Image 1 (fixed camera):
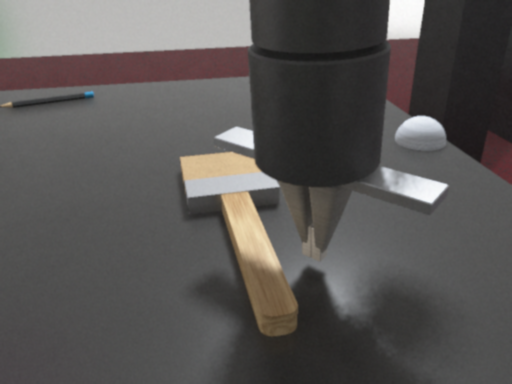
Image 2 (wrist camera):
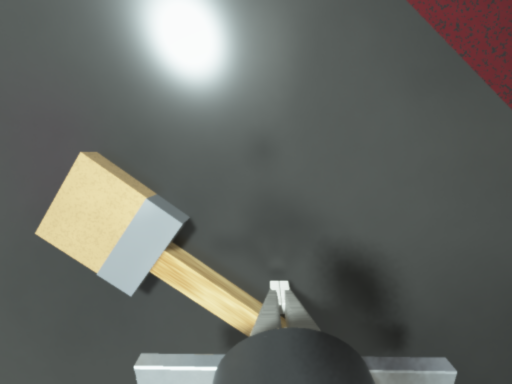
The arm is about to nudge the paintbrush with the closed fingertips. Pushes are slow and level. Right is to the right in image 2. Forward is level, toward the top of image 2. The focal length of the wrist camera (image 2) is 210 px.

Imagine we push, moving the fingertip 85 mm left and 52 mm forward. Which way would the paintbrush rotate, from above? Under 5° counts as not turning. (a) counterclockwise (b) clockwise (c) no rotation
a
